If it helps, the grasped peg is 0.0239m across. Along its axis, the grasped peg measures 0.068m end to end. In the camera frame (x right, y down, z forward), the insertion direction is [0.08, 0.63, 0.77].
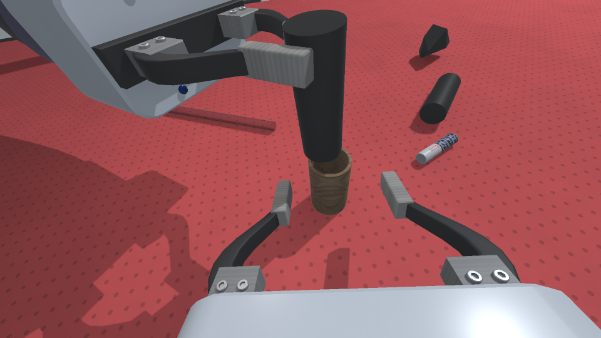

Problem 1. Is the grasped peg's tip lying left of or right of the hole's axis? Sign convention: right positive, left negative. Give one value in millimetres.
-4.8
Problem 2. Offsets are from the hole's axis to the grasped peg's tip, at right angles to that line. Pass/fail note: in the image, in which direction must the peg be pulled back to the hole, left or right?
Right
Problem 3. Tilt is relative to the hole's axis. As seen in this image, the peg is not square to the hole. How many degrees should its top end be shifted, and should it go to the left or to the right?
2 degrees, to the right
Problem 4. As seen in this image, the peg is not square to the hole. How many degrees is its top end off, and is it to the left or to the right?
2 degrees, to the left
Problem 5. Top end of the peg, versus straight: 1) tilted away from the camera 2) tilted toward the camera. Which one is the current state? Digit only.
2
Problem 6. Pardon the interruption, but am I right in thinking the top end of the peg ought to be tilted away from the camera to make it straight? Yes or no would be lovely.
Yes
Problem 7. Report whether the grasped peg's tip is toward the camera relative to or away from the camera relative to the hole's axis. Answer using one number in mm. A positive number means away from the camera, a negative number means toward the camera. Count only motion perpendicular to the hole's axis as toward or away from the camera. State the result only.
+2.4
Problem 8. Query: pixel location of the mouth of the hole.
(329, 159)
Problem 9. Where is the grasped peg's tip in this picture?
(322, 147)
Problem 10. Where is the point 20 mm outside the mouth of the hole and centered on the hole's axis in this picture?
(330, 136)
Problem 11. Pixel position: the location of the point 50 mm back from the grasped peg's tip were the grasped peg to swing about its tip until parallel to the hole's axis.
(320, 66)
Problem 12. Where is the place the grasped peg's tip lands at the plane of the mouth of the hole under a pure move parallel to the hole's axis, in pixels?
(322, 157)
